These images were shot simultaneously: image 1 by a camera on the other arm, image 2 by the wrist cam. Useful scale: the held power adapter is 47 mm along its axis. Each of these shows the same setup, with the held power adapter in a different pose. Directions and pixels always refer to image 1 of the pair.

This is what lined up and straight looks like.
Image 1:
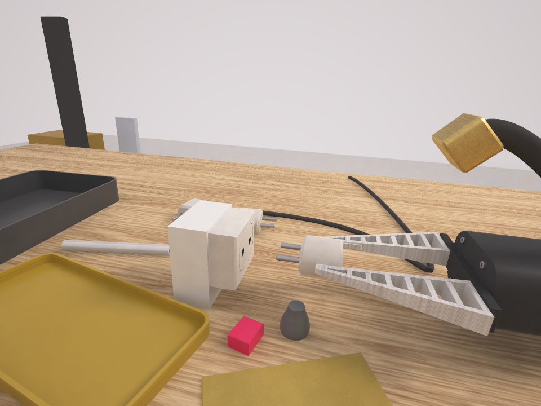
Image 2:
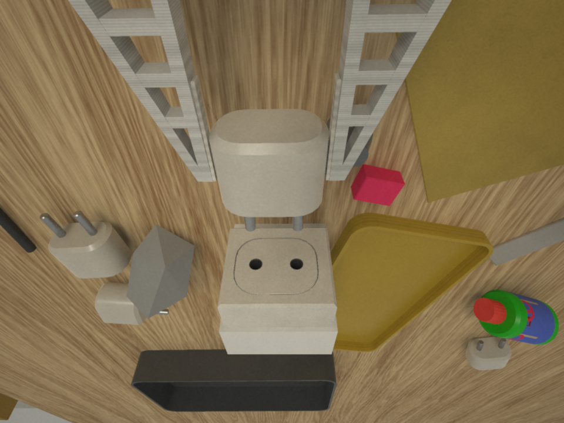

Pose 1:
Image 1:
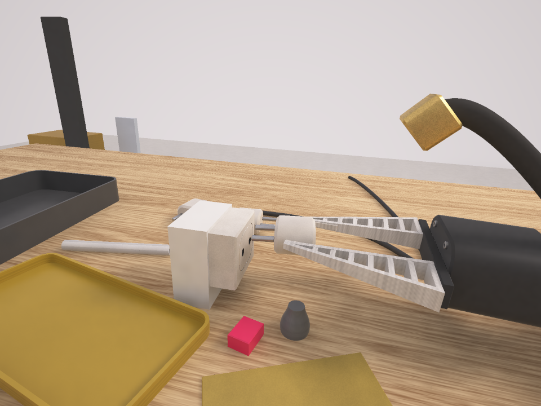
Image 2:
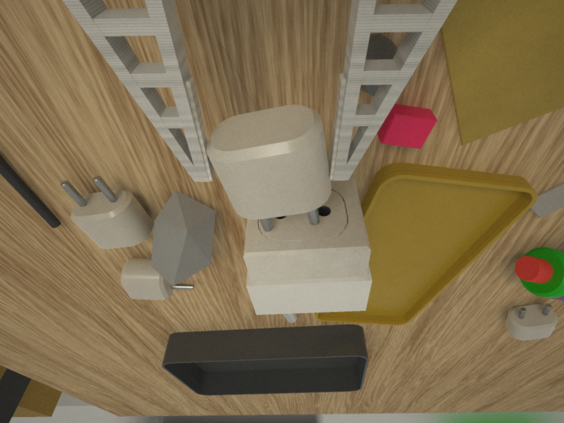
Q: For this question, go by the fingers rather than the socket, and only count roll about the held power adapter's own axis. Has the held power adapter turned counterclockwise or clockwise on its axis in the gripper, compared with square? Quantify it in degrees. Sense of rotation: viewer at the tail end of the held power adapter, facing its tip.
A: 0 deg
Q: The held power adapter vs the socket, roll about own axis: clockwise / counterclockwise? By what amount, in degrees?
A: 0 deg
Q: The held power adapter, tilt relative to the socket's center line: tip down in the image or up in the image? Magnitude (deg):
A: 4 deg down
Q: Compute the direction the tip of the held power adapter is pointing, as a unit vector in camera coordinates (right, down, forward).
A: [-1.00, -0.05, 0.08]

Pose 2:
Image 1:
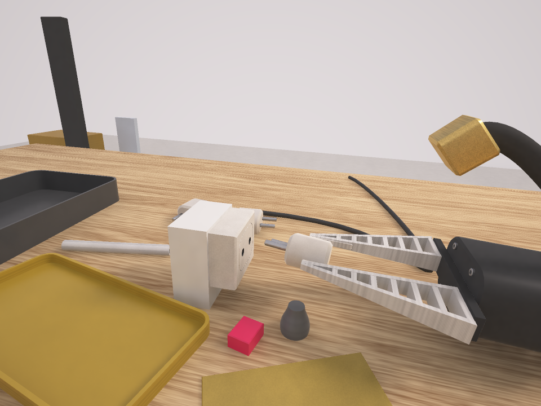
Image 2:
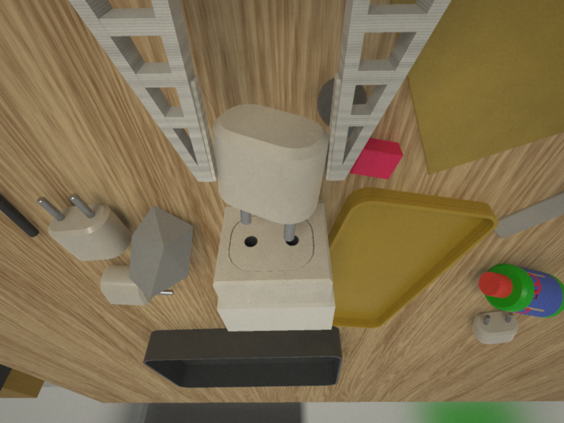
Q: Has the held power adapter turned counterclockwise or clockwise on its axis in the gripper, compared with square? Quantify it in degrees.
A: 24 deg clockwise
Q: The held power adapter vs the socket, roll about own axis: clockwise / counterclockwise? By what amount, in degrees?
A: 24 deg clockwise
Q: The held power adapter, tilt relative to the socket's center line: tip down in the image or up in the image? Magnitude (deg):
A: 8 deg up
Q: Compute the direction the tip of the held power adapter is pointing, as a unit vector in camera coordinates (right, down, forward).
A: [-0.94, -0.23, 0.25]

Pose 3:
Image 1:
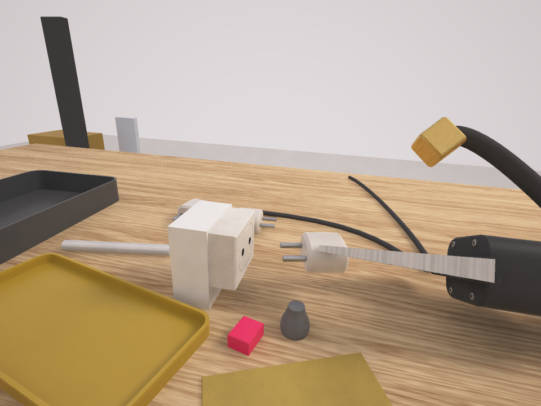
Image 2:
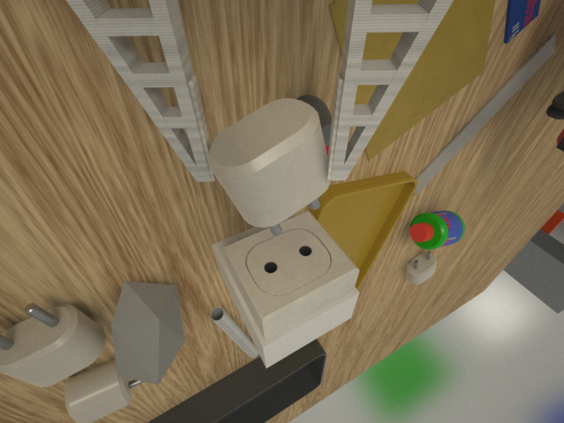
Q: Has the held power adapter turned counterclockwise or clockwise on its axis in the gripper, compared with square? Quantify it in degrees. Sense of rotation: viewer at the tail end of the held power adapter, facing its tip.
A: 31 deg counterclockwise
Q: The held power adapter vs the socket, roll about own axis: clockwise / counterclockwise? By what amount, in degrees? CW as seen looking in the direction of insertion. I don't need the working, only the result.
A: 1 deg counterclockwise
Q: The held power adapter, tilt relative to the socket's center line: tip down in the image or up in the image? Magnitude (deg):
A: 7 deg down
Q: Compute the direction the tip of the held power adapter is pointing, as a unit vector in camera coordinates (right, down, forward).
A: [-1.00, -0.02, -0.09]

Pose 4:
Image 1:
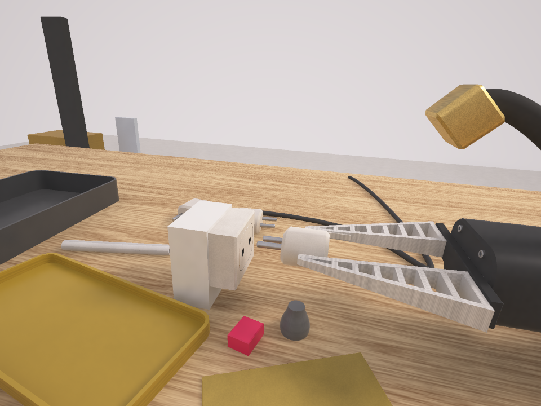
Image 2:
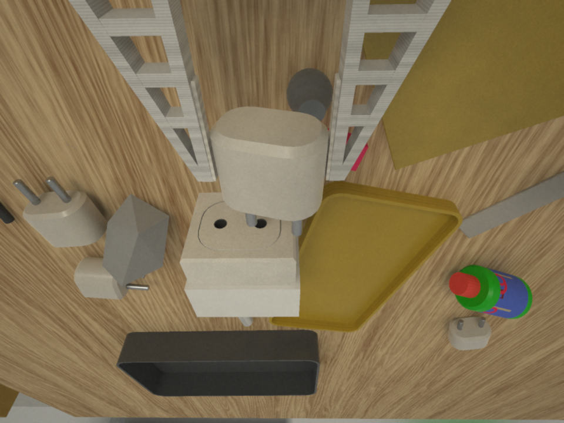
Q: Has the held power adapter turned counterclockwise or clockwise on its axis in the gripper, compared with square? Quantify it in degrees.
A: 15 deg clockwise
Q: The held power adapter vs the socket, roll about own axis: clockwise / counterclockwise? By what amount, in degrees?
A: 15 deg clockwise
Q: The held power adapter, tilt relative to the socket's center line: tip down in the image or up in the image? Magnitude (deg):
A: 0 deg
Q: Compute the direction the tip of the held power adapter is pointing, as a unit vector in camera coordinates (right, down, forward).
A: [-0.98, -0.11, 0.18]
